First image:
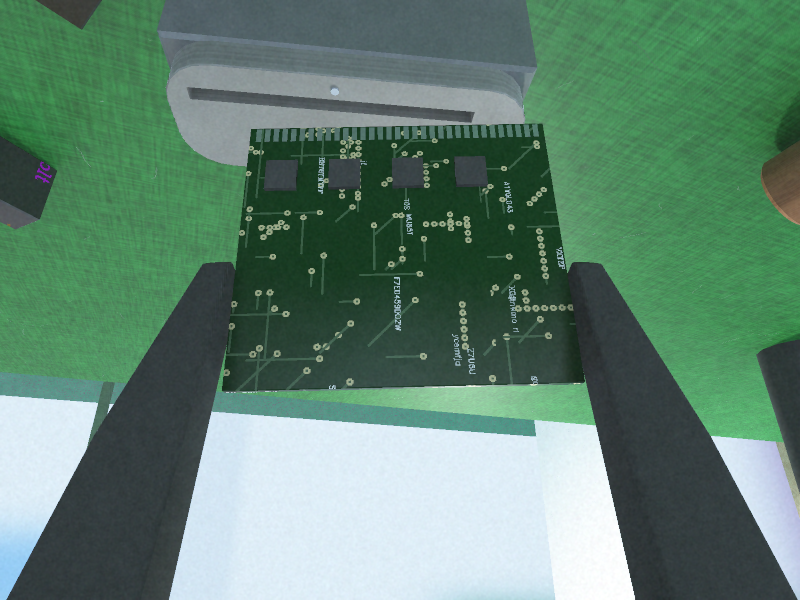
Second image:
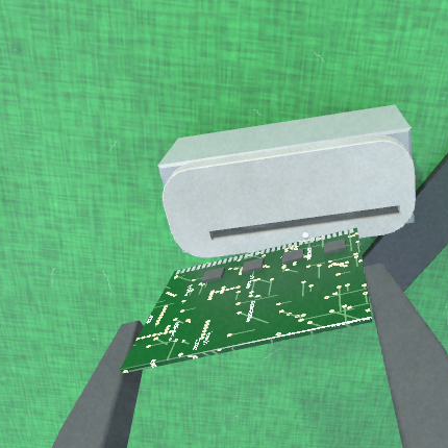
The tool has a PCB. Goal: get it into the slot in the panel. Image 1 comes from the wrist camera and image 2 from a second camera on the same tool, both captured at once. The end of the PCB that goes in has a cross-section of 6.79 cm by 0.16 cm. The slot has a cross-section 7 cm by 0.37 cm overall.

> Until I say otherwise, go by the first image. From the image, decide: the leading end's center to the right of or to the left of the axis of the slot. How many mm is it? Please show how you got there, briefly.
Leading end at (397, 127), slot at (334, 105)
Gap along the axis ≈ 10.0 mm
Pushed straight in, it lands at (397, 96)
Its miss has a component of 61.9 px right
Scale that way ≈ 4.09 px/mm
Offset = 61.9 / 4.09 = 15.1 mm
Final answer: Right, 15.1 mm

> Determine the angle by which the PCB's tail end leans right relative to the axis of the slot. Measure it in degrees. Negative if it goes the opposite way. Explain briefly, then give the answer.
Leading end at (397, 127)
50 mm back along its center line: (402, 329)
If it were straight, that would be at (398, 324)
The difference has a component of 5.7 px right
At about 5.12 px/mm, that's 5.7 / 5.12 = 1.1 mm
Its tail end leans asin(1.1 / 50) = 1° that way, so its leading end points left
Final answer: 1

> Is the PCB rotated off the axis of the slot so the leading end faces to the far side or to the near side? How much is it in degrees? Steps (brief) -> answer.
If it were straight, the PCB would be seen about 46° from end-on
It's seen about 49° from end-on
Its tail end leans 49 - 46 = 3° to the far side, so its leading end points to the near side
Final answer: Near side, 3°

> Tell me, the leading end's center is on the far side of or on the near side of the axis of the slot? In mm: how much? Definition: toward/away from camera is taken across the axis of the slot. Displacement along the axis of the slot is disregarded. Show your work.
The first image: leading end at (397, 127), slot at (334, 105)
The second image: leading end at (263, 251), slot at (303, 223)
Let g be the gap along the axis, d the offset away from the first image's camera, and s the offset to the right in the first image
s ≈ 15.1 mm
In the first image it looks 3.2 mm out along the axis: 0.69 g + 0.72 d - 0.06 s = 3.2
In the second image it looks 9.9 mm out along the axis: 0.39 g - 0.91 d + 0.16 s = 9.9
Solving: g = 10.0 mm, d = -3.9 mm
Final answer: Near side, 3.9 mm

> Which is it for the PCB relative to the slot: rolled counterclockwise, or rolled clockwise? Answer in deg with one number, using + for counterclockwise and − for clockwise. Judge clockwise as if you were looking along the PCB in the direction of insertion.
7

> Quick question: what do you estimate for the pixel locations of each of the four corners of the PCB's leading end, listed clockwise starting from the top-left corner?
(256, 128), (536, 122), (535, 127), (258, 132)

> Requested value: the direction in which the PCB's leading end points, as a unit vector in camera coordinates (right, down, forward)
[-0.02, -0.92, 0.39]

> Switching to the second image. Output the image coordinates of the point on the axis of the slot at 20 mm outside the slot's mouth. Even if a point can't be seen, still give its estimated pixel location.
(303, 246)

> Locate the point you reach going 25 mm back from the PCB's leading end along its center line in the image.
(256, 282)

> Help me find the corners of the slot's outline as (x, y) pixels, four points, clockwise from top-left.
(209, 231), (399, 205), (400, 214), (211, 240)

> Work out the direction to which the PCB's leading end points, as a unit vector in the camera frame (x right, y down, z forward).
[0.05, -0.49, 0.87]

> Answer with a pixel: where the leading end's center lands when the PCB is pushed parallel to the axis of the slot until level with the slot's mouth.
(265, 239)
